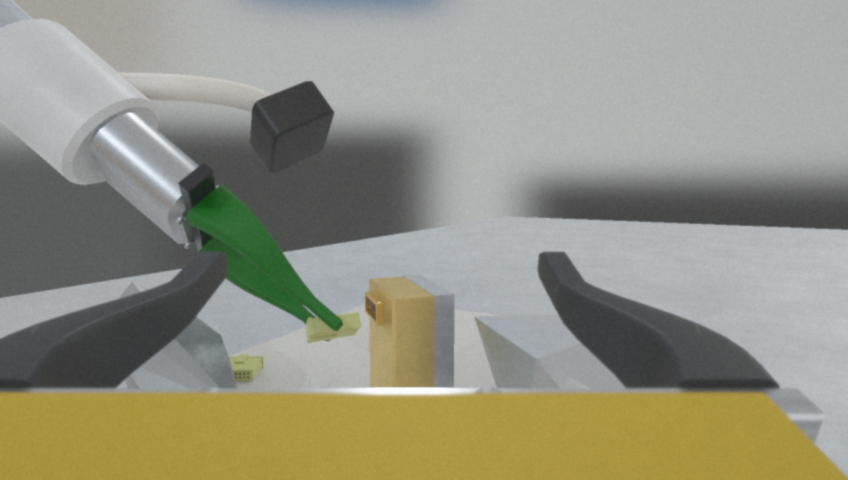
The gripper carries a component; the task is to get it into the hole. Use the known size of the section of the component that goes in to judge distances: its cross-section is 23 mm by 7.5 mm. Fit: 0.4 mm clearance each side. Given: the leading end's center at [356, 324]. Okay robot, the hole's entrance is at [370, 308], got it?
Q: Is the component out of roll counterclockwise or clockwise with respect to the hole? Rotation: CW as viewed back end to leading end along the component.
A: counterclockwise
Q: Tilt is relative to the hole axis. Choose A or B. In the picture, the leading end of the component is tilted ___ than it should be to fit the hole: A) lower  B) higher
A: B
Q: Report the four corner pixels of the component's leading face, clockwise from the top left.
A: [358, 311], [361, 327], [354, 335], [352, 321]
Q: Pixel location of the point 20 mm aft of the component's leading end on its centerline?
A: [316, 329]
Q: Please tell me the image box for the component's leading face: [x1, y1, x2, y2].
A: [352, 311, 361, 335]
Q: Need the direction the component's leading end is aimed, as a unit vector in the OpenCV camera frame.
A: [0.96, -0.09, 0.28]
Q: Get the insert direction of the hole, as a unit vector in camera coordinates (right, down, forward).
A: [0.95, -0.04, 0.30]
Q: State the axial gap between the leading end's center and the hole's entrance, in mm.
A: 7.6 mm
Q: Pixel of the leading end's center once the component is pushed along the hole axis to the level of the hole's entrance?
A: [371, 322]
